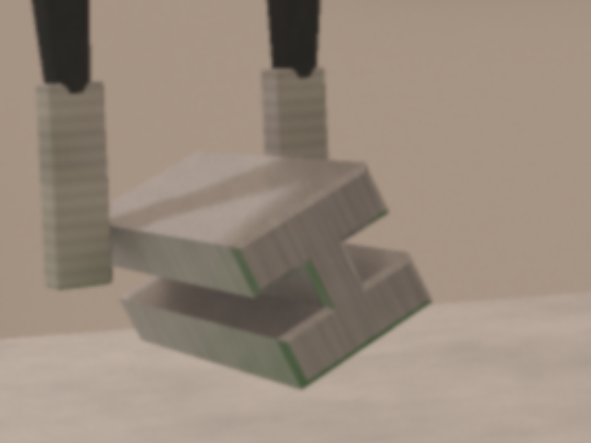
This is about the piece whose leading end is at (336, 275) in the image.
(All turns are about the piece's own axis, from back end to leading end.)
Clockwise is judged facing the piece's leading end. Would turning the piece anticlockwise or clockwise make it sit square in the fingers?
clockwise
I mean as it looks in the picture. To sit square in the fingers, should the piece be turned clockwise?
yes
